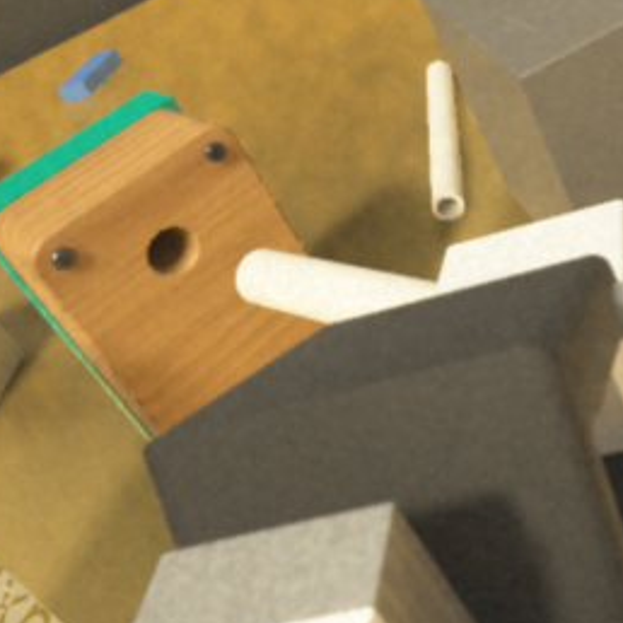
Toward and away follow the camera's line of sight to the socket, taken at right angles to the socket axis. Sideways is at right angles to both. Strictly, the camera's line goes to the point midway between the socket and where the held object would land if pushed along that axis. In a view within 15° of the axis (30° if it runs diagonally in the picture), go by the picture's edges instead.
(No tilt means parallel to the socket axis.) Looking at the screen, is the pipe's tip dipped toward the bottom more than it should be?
Yes
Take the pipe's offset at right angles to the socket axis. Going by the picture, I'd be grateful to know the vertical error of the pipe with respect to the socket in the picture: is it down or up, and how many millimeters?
Up, 3.4 mm
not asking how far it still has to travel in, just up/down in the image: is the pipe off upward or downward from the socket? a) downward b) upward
b
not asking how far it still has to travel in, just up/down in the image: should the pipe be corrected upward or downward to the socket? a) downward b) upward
a
